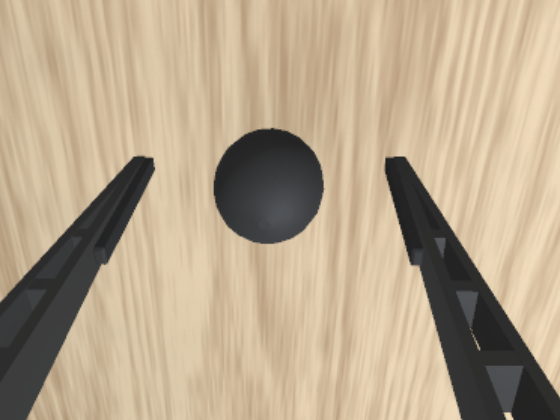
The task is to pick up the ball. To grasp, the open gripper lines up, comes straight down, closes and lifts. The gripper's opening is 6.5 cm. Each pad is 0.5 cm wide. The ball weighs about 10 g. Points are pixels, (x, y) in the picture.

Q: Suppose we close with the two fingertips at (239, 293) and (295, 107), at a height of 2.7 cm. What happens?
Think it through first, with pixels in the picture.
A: Way in: clear.
The fingers overlap it by 0.5 cm from their tips.
They meet a corner or a slope.
That's too steep for friction to hold.
Answer: It slips out of the fingers as they lift.
